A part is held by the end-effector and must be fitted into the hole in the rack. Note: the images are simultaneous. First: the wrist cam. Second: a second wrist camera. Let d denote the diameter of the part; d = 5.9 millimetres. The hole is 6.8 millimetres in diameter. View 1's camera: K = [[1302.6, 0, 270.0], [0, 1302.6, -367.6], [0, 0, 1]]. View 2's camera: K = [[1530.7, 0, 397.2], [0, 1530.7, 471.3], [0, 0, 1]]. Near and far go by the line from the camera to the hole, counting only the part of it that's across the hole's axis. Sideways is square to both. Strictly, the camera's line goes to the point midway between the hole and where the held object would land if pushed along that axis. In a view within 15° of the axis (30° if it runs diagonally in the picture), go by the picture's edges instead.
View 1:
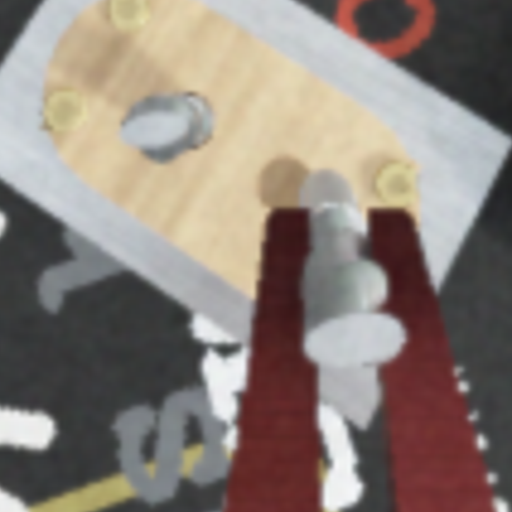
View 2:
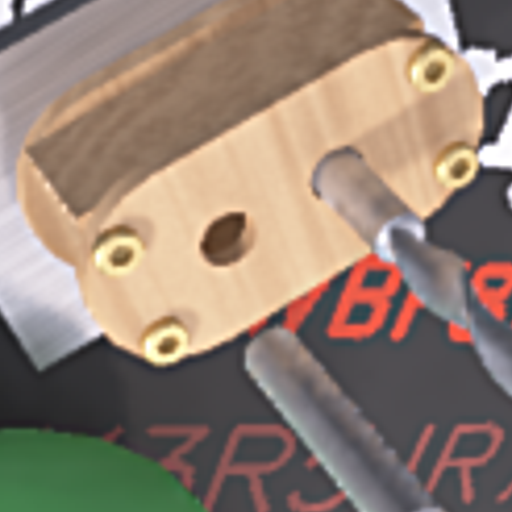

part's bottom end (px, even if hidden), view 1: (326, 197)
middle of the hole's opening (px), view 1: (285, 186)
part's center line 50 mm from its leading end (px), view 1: (342, 278)
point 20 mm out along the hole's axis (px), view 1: (288, 197)
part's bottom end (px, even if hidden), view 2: (268, 349)
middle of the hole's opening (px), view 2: (228, 239)
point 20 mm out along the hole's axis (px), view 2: (317, 344)
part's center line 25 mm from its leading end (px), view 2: (388, 495)
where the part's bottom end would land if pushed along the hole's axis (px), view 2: (204, 270)
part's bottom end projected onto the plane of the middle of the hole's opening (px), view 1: (320, 188)

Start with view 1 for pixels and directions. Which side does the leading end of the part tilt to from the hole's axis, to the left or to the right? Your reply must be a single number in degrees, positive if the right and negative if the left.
1

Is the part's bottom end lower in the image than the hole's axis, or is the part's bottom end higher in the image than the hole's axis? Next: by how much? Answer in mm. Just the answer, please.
lower, 0.3 mm

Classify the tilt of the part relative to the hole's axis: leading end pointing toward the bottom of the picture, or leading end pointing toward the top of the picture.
up

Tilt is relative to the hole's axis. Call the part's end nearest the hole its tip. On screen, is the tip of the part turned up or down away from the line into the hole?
up

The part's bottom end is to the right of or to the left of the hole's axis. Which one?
right

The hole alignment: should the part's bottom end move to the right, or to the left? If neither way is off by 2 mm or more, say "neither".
left
